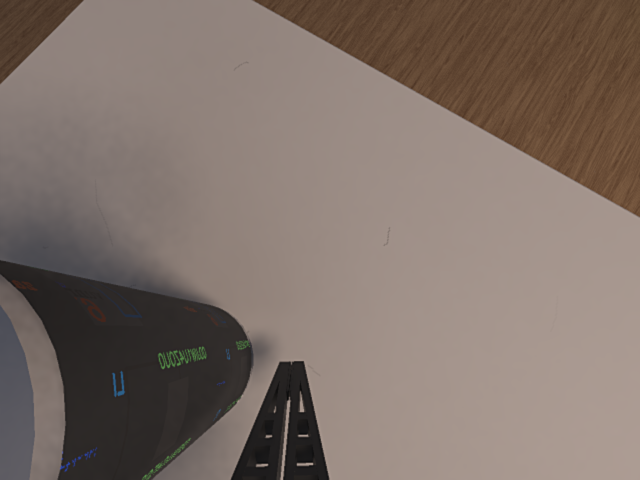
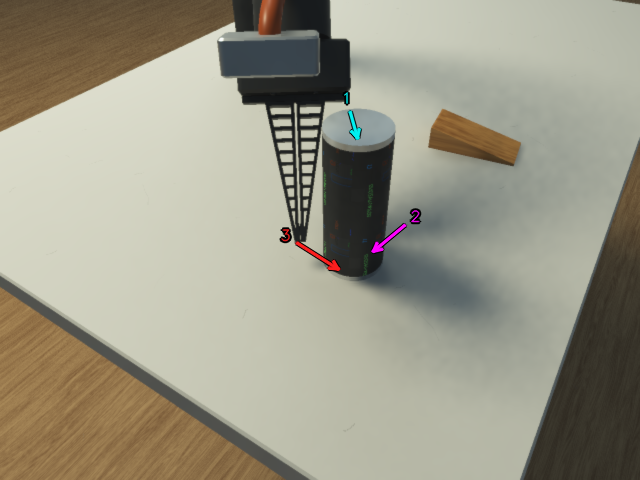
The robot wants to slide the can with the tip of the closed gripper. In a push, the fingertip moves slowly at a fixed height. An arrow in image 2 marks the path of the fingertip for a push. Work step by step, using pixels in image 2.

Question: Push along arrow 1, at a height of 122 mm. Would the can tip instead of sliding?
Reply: Center of mass: [355, 200]
Path: [350, 112] to [357, 137]
The push is 122 mm up, and the edge of the base is 26 mm past the center of mass.
Tipping takes table friction over about 0.2, and most tables have more.
Answer: Yes.
